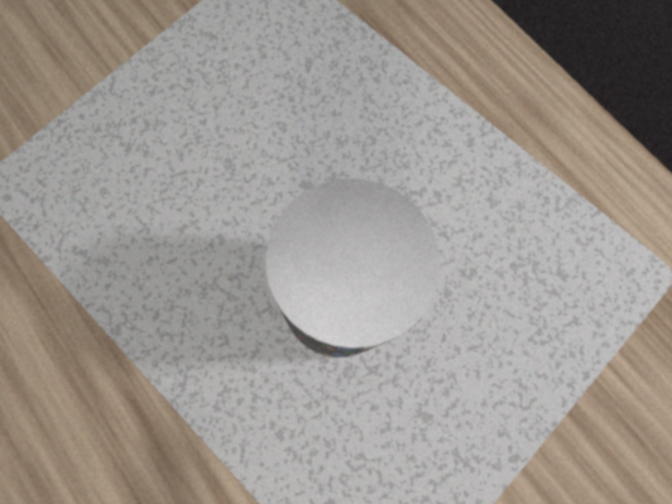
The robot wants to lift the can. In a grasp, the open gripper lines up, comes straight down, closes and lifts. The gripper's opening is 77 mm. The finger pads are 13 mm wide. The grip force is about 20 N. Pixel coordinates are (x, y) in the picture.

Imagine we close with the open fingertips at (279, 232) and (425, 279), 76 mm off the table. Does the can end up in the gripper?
Yes
